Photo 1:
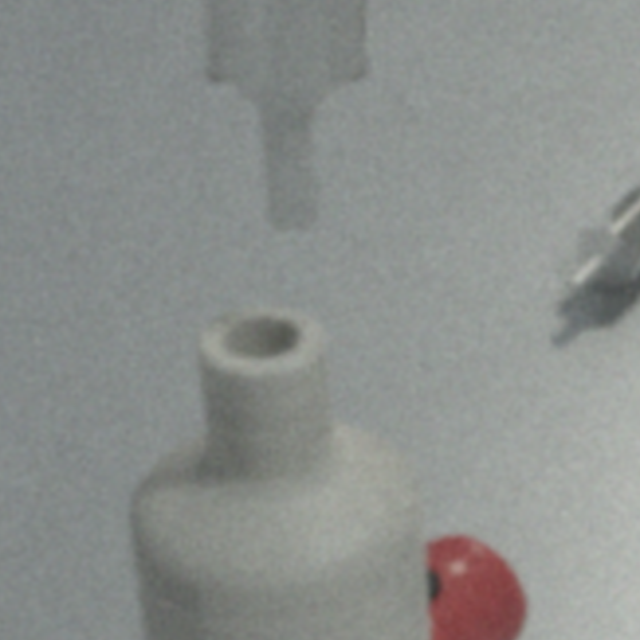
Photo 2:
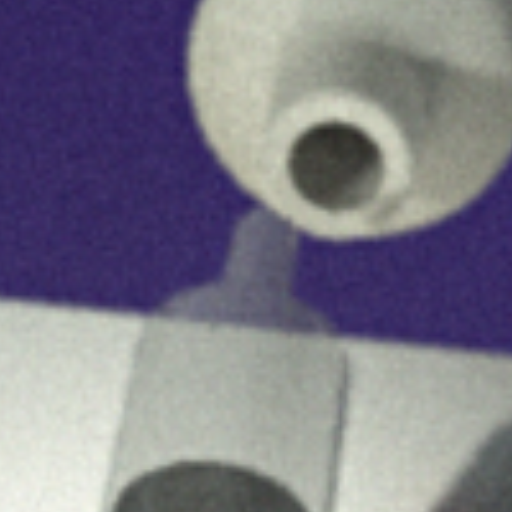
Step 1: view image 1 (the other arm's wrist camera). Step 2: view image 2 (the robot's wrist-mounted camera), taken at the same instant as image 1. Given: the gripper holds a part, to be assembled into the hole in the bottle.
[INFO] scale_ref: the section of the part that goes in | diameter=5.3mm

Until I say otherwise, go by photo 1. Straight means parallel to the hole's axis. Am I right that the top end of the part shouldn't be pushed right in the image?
Yes
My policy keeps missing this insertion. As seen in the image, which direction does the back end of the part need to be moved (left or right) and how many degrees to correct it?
Left, 2 degrees
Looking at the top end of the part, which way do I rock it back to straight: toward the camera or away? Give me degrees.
Toward the camera, 15°
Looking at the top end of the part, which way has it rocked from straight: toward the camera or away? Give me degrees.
Away from the camera, 15°
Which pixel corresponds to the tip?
[292, 224]
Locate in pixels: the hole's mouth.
[261, 337]
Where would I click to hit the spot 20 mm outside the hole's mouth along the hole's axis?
[244, 151]
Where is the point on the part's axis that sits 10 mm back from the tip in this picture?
[288, 118]
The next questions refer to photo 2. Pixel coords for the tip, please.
[267, 231]
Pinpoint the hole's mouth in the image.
[336, 167]
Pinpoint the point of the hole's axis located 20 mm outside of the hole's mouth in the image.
[308, 277]
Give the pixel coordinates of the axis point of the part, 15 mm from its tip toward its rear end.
[242, 373]
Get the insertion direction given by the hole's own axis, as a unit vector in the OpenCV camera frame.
[0.01, -0.50, 0.86]
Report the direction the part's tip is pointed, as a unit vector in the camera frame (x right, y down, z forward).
[0.02, -0.72, 0.70]
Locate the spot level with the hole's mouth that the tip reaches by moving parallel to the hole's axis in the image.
[287, 165]
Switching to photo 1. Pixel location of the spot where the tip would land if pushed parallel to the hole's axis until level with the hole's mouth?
[301, 337]
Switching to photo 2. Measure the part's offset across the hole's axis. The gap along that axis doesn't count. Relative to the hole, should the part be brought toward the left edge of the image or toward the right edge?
It should be brought toward the right edge.
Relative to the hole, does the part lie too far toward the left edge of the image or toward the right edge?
It lies too far toward the left edge.
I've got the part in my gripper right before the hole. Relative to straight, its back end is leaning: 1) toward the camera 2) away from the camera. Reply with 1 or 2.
2
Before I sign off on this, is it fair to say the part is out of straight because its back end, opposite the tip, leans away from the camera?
Yes
